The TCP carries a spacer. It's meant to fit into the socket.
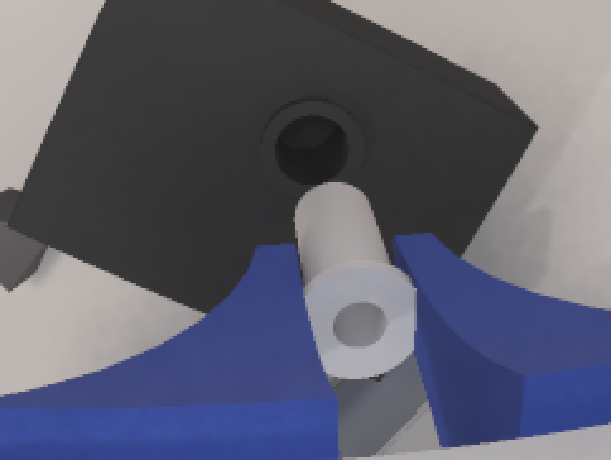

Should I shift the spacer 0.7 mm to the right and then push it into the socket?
No. That move goes the wrong way. Shift the spacer 0.7 mm to the left. Then guide it straight in.

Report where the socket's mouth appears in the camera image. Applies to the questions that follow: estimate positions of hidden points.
(312, 150)

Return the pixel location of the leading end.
(333, 217)

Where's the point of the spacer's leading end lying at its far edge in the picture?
(341, 250)

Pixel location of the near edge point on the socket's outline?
(303, 116)

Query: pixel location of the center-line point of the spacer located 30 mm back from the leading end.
(359, 320)

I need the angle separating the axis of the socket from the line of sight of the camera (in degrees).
21 degrees

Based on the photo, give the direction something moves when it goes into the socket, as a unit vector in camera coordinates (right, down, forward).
[-0.03, -0.26, 0.96]

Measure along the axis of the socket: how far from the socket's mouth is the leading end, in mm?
28.6 mm

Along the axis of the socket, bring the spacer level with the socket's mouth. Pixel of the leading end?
(316, 151)

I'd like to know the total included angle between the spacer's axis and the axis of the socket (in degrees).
0 degrees
